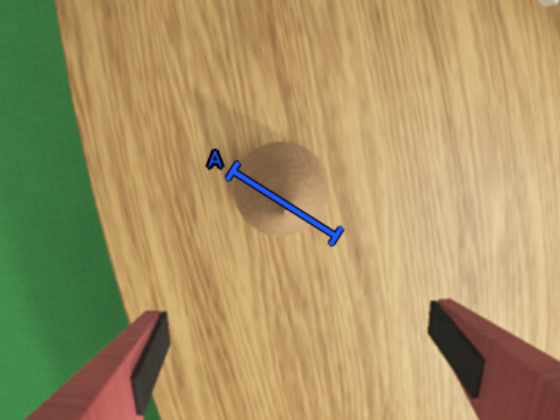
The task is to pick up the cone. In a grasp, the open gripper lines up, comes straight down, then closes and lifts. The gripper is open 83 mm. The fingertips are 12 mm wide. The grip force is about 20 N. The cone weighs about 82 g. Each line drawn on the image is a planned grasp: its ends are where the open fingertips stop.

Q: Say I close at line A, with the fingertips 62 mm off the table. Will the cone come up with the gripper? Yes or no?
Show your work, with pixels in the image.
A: Open fingertips: (232, 170) and (336, 236)
Way in: clear.
The fingers overlap it by 22 mm from their tips.
Width at the pads: 21 mm
Once gripped, the pads press on it about 25° from head-on.
Weight: about 82 g
Center of mass: (282, 194), 1 mm horizontally from the middle of where it's gripped
The pads can hold that.
Answer: Yes
